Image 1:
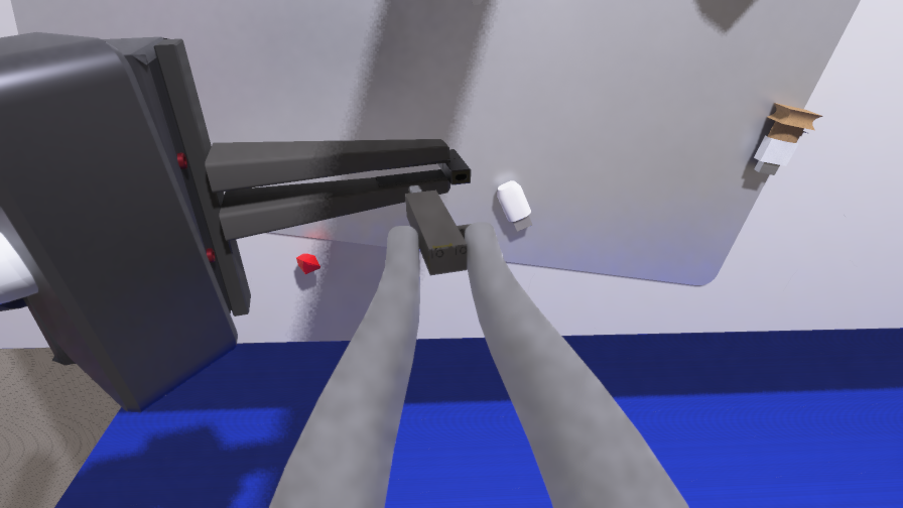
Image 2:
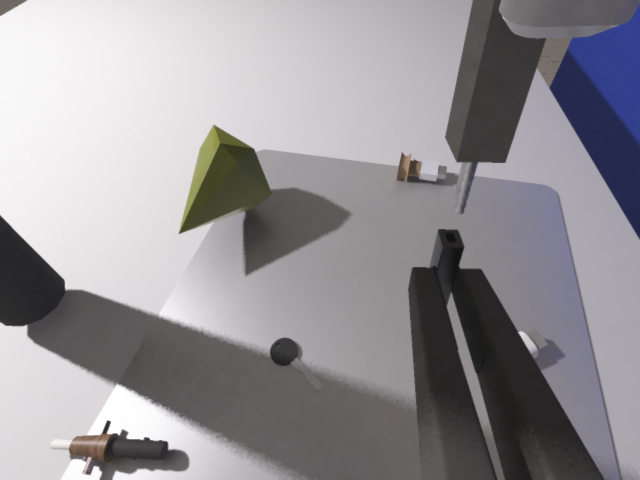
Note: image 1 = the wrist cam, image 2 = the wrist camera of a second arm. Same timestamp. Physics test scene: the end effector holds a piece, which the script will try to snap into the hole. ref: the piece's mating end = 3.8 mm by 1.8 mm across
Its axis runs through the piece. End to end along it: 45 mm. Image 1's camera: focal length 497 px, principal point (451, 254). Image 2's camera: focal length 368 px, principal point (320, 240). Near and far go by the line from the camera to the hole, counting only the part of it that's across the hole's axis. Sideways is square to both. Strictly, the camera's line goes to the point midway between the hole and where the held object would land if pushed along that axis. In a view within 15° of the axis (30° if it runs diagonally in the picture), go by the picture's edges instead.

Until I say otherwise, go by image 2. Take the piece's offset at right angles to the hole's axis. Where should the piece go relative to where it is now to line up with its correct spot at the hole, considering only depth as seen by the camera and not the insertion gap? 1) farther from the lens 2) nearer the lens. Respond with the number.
1

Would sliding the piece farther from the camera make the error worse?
No
